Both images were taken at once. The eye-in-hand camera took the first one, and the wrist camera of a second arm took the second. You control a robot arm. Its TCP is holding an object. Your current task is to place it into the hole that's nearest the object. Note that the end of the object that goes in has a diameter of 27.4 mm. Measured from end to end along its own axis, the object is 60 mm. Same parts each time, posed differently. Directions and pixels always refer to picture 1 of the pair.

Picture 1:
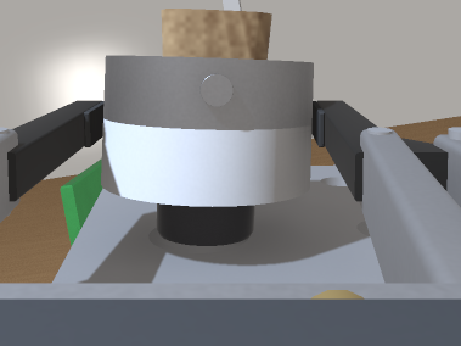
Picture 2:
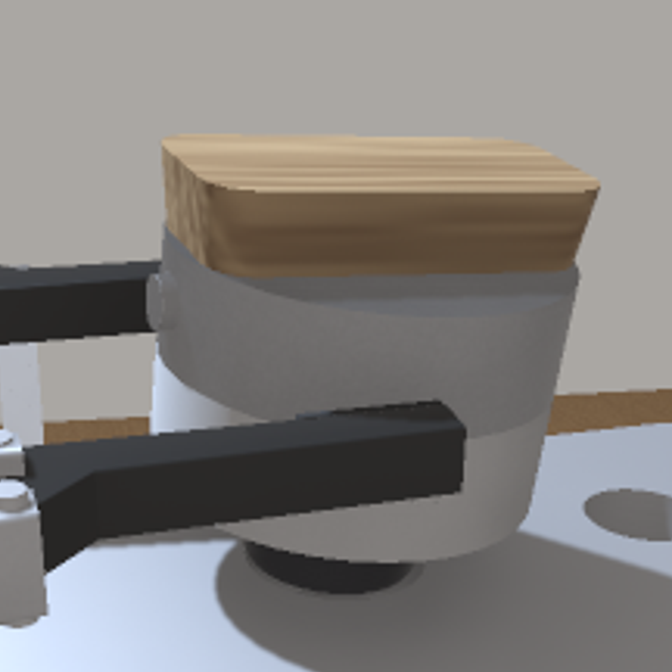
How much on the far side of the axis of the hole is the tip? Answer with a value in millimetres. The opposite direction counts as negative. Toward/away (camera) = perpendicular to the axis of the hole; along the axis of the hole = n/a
-1.8
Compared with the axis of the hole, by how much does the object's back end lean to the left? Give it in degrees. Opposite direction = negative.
-1
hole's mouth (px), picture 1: [199, 234]

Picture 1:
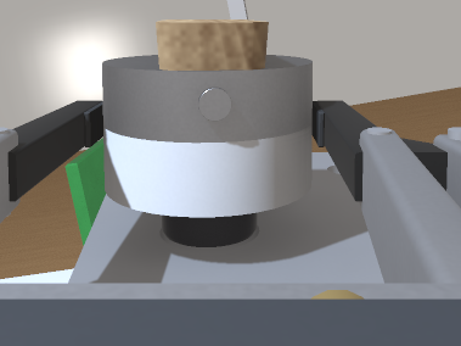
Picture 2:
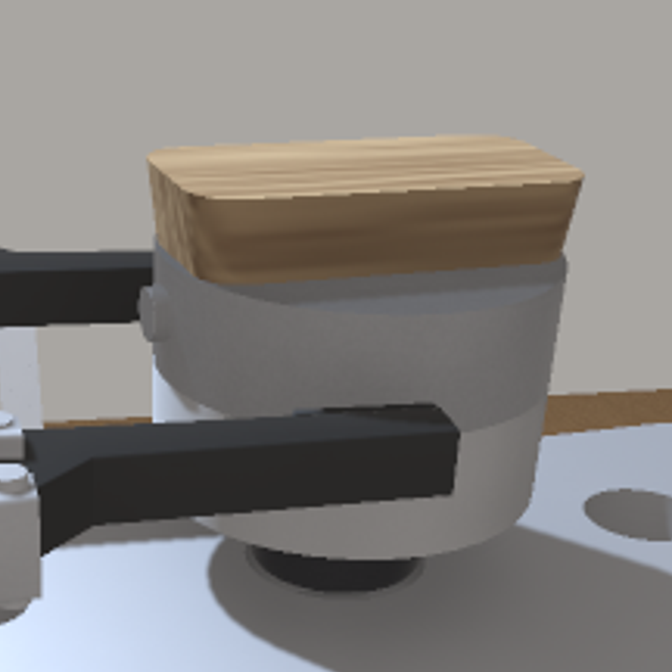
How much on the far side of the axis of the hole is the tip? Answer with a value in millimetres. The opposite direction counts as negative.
0.0
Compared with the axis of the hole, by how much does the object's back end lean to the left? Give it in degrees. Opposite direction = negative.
0
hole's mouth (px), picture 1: [209, 230]

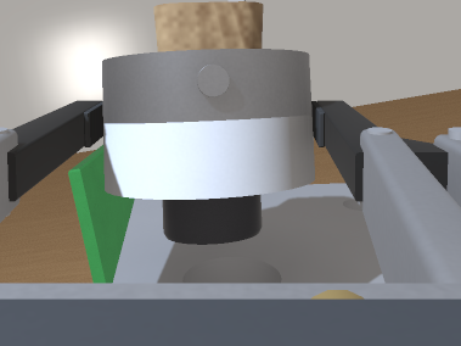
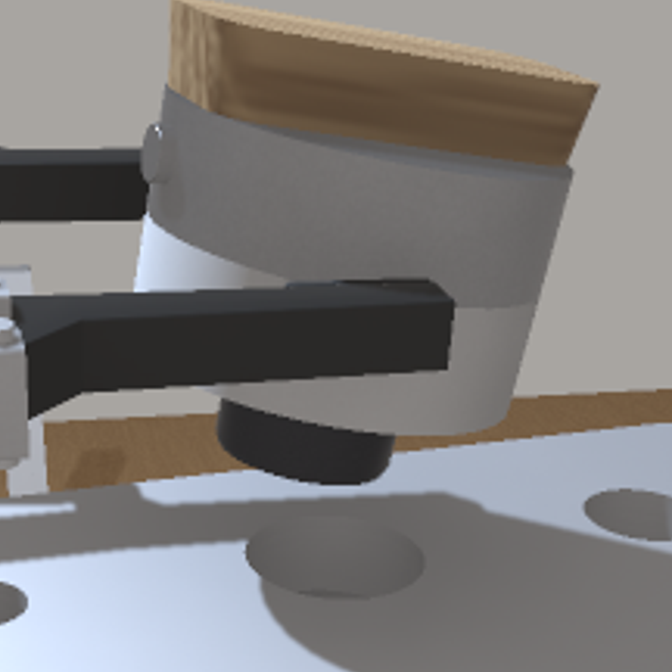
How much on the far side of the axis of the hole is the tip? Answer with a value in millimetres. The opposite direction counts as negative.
-4.9
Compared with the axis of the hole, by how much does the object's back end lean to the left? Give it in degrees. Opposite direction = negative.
2
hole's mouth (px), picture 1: [232, 278]

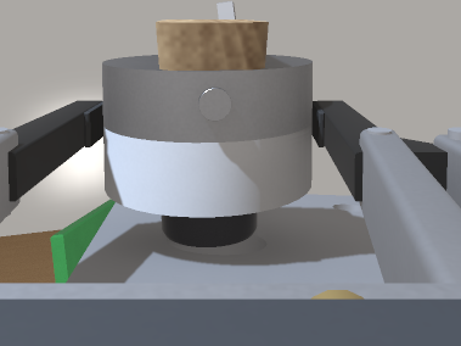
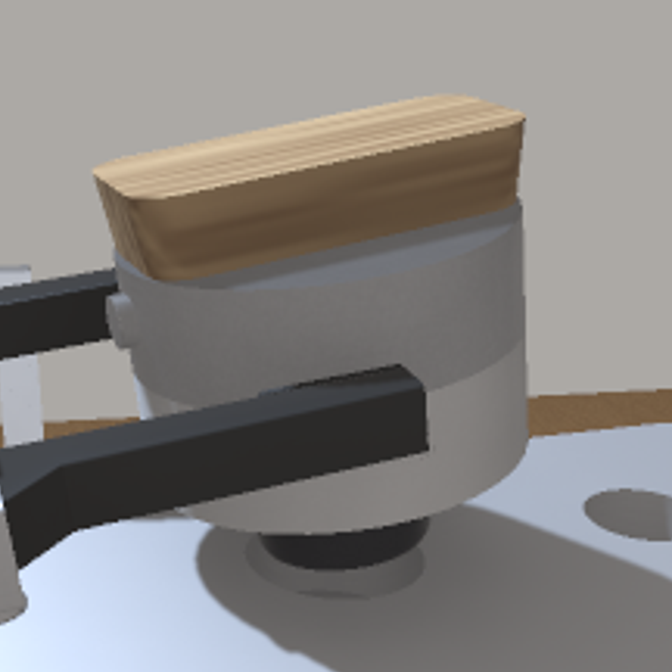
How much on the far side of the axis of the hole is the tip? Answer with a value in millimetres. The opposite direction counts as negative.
2.1
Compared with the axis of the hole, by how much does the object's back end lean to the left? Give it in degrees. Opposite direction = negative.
4
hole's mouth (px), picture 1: [216, 240]
